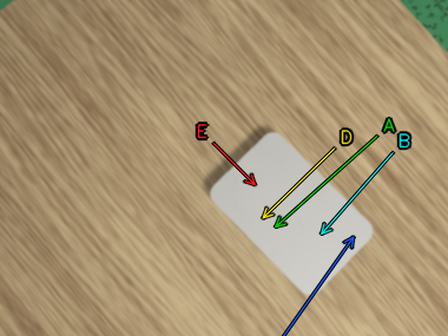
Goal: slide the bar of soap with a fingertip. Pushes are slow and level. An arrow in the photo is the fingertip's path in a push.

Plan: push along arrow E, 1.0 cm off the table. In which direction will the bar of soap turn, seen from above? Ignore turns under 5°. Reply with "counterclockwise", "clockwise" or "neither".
neither
